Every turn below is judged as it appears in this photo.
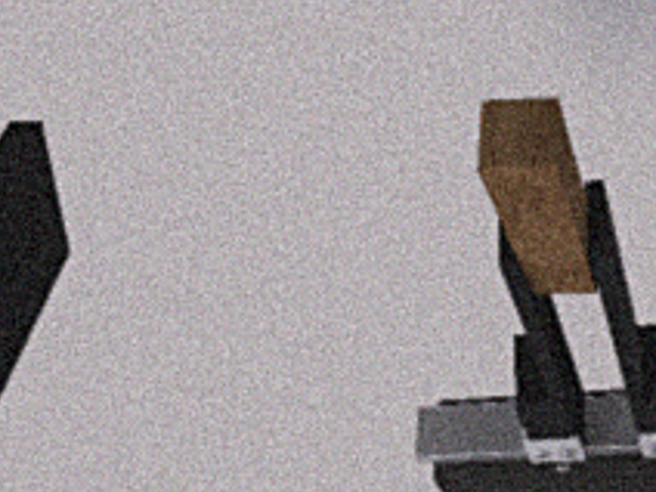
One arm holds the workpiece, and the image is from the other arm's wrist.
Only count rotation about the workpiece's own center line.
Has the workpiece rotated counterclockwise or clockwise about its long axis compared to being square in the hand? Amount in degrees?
clockwise, 5°
